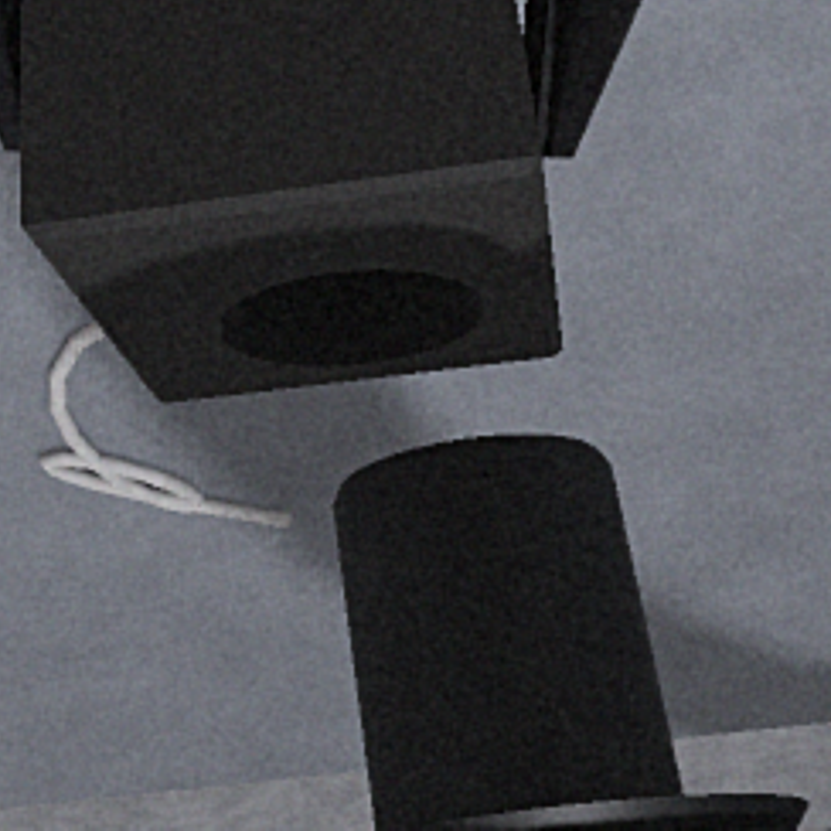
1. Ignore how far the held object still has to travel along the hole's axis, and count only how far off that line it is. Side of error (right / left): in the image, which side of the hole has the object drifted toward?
Right
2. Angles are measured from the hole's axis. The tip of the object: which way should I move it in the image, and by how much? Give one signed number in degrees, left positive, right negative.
-2°
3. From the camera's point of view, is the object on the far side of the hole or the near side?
The near side
